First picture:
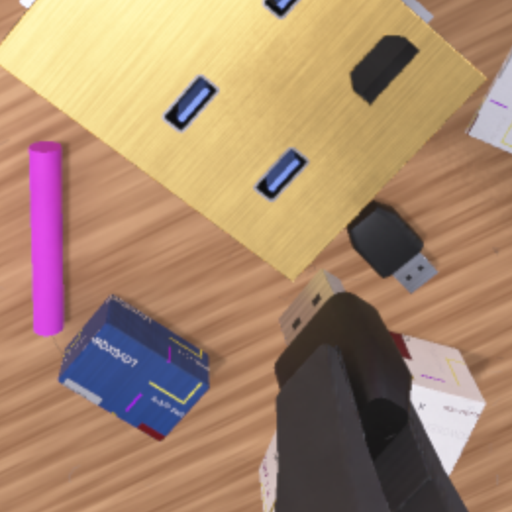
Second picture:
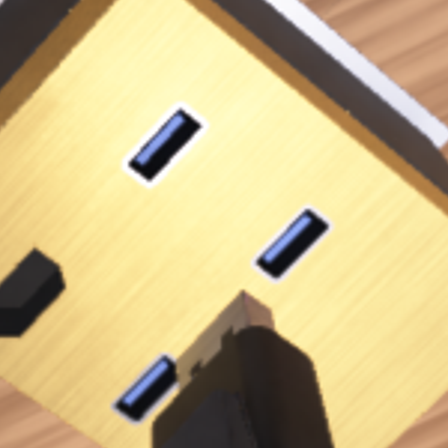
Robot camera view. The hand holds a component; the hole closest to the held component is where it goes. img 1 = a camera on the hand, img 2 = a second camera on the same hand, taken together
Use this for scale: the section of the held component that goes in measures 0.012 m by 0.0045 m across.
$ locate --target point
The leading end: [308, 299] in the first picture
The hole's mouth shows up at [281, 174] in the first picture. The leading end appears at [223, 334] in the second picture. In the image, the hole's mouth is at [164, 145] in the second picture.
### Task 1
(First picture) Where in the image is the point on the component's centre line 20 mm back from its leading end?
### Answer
[339, 373]
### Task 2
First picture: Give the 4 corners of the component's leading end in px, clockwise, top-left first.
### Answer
[321, 266], [340, 279], [297, 330], [277, 318]
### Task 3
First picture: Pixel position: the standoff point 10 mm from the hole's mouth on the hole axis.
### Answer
[286, 192]
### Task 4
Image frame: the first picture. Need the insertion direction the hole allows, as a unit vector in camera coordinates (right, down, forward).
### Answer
[-0.08, -0.30, 0.95]
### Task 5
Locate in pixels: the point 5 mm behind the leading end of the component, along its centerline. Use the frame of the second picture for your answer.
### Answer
[226, 360]
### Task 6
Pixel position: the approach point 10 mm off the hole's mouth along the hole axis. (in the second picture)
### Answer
[172, 173]
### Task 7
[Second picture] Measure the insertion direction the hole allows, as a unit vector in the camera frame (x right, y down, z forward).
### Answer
[-0.08, -0.31, 0.95]
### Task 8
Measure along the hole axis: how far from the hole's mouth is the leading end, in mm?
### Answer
52.3 mm
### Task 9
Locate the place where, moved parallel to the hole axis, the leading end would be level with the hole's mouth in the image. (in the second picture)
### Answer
[170, 142]
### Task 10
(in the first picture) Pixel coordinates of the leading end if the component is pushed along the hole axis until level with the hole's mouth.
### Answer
[277, 176]
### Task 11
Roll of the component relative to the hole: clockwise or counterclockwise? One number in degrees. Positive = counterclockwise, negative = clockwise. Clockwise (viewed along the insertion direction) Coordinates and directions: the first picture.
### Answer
+3
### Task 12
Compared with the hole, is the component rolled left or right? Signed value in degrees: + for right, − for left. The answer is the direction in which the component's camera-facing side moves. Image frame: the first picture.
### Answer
-3
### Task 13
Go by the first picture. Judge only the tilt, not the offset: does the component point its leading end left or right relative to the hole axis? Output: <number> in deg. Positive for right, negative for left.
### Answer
-5
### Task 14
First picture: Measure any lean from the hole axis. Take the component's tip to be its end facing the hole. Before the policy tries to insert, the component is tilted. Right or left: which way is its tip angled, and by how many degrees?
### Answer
Left, 5 degrees
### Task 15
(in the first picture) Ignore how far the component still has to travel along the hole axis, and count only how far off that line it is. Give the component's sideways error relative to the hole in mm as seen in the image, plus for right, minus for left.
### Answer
-1.0 mm
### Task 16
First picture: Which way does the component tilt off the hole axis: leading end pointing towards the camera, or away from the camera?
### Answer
Towards
